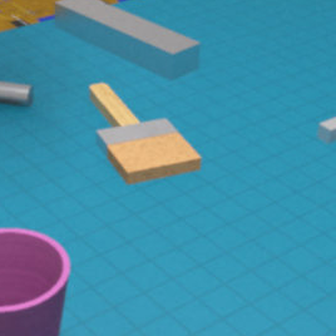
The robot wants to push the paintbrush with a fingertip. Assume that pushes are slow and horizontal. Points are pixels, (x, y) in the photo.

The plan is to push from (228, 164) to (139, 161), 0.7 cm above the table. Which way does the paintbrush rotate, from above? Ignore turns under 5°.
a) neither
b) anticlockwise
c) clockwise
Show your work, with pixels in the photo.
In the photo, it goes mostly left.
The center of mass is at (136, 136).
The push's line passes below the center of mass.
Pushing left, below the center of mass, turns it clockwise.
Answer: c
